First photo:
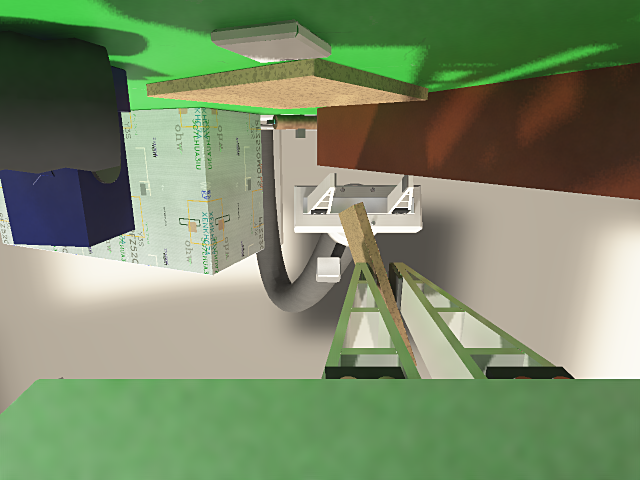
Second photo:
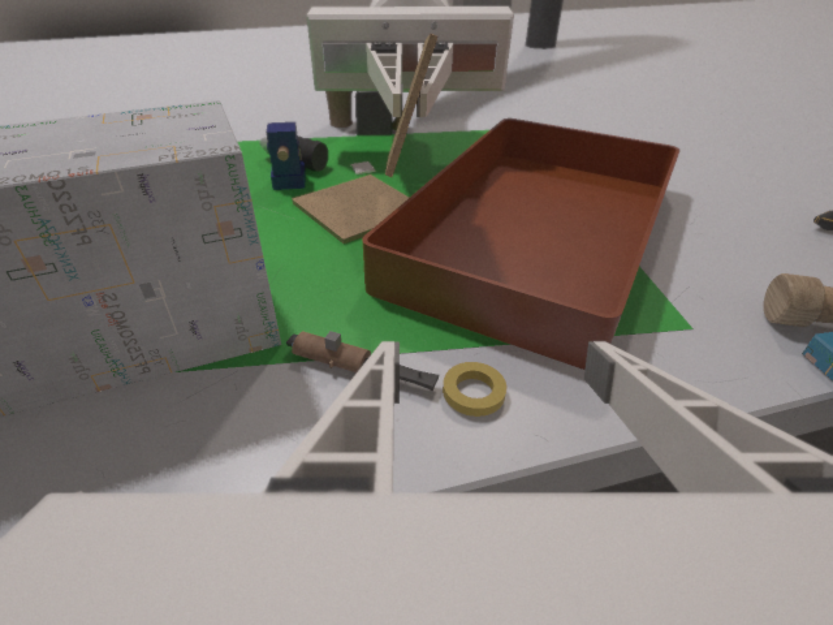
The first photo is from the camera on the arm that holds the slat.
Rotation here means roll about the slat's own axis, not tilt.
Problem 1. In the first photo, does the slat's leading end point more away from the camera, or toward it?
away

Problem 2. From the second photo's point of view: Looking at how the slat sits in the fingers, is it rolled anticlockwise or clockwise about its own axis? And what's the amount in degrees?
18.7° clockwise
